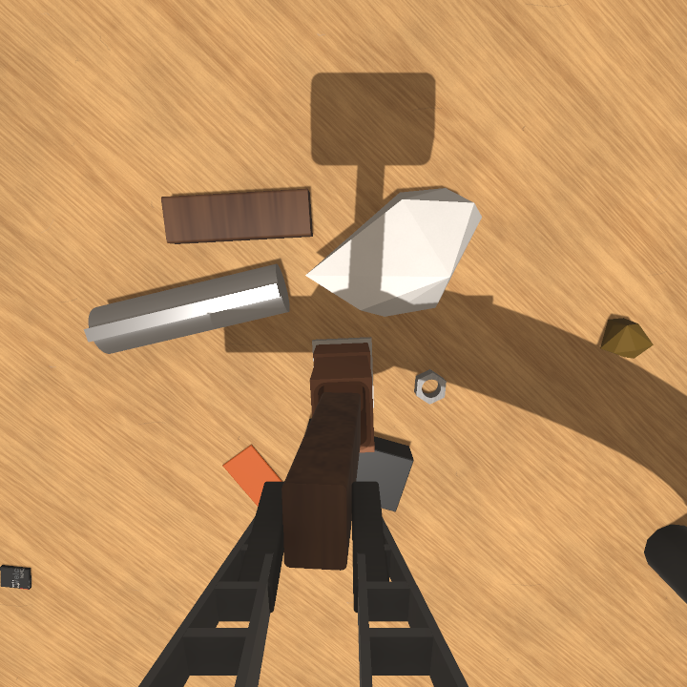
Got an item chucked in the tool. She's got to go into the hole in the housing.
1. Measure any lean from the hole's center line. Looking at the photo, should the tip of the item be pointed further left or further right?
It should be pointed further left.
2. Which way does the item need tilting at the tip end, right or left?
Left
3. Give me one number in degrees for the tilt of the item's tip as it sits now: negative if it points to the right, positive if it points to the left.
-4.4°
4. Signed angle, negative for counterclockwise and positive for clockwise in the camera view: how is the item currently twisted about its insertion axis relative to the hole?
2.5°
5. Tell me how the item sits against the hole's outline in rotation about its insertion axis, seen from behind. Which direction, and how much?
Clockwise, 2.5 degrees
